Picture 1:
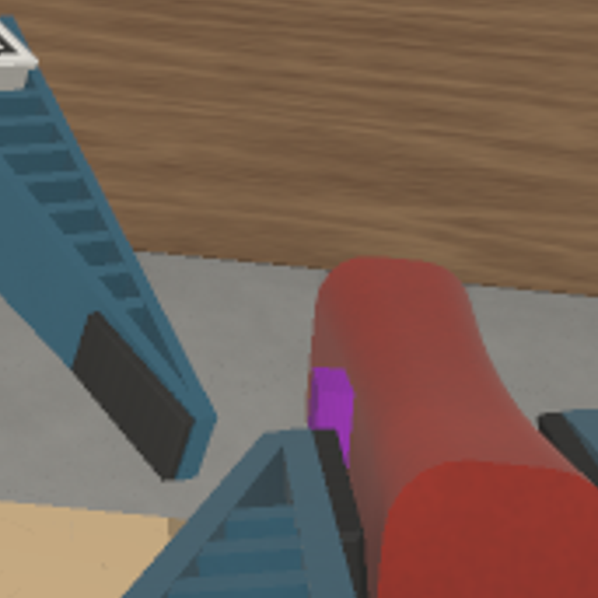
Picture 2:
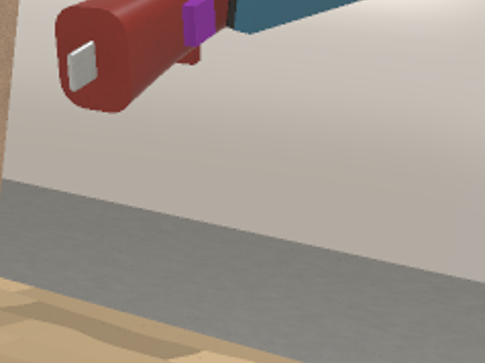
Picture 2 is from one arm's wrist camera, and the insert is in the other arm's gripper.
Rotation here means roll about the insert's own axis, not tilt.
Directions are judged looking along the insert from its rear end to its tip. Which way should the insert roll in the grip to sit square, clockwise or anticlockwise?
Anticlockwise
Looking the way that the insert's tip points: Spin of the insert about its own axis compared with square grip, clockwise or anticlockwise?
Clockwise
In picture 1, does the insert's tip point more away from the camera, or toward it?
Away
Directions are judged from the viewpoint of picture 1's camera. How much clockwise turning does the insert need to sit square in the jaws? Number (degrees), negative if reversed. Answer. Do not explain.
-9.5
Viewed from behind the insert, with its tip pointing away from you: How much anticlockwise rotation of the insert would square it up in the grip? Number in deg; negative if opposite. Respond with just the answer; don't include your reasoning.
9.5
